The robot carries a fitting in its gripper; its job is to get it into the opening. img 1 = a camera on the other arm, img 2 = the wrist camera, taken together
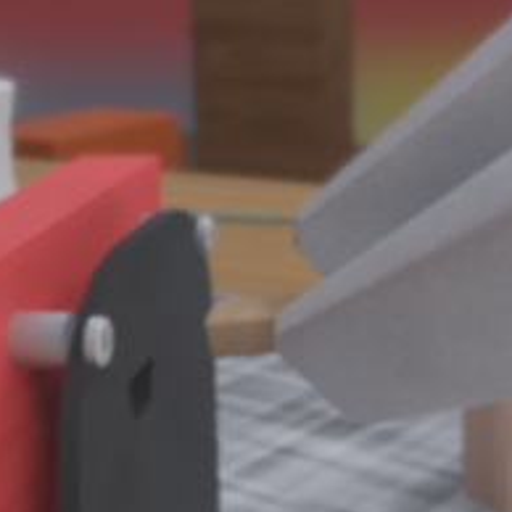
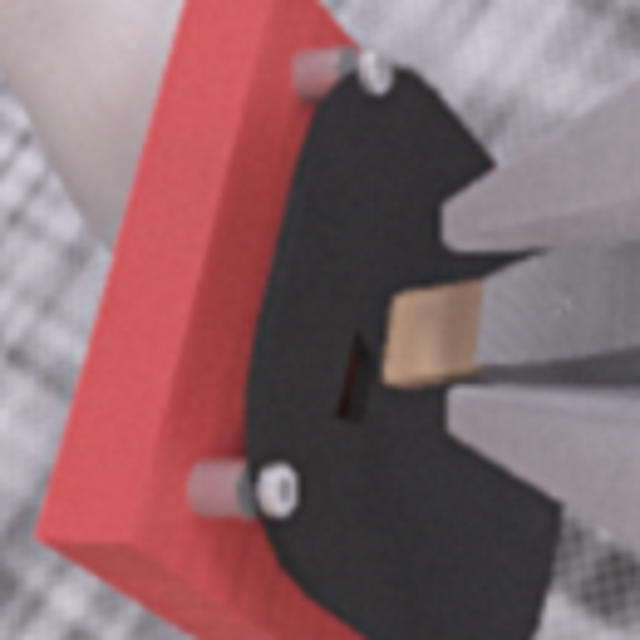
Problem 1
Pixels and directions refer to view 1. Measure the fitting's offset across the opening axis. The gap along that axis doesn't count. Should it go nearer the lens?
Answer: No

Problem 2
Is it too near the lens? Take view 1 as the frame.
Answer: Yes

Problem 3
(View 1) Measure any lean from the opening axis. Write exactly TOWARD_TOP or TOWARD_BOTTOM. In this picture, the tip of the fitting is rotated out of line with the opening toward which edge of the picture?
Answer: TOWARD_BOTTOM

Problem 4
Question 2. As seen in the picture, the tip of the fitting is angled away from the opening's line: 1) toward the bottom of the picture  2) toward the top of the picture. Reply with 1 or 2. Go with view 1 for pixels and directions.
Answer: 1

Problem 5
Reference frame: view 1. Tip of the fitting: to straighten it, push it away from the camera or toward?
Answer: Away

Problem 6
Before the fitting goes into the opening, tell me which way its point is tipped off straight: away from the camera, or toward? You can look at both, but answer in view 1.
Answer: Toward

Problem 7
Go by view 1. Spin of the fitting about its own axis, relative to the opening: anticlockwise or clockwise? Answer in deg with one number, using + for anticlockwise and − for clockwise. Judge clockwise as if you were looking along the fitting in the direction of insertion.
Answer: -2

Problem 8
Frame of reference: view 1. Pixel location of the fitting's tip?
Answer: (213, 330)

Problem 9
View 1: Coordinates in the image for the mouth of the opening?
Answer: (141, 390)

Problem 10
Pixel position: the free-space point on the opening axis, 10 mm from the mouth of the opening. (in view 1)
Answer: (237, 394)

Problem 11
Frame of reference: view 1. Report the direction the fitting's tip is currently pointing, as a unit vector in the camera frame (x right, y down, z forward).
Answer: [-0.99, 0.10, 0.12]

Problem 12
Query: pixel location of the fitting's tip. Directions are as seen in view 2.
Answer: (400, 348)

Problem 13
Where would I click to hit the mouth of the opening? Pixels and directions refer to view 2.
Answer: (358, 383)

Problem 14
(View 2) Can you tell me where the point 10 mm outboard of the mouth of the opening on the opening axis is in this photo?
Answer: (455, 383)

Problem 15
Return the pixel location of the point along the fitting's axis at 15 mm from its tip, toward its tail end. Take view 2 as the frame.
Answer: (552, 322)

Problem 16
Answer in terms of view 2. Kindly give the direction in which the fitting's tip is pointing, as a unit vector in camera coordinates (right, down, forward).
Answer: [-0.83, 0.15, 0.54]

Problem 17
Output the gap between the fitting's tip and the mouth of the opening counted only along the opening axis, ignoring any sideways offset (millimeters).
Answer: 8

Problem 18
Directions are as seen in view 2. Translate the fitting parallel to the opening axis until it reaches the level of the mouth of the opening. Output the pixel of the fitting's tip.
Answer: (326, 349)

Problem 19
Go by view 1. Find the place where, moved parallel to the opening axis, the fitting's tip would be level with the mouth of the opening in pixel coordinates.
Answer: (140, 328)
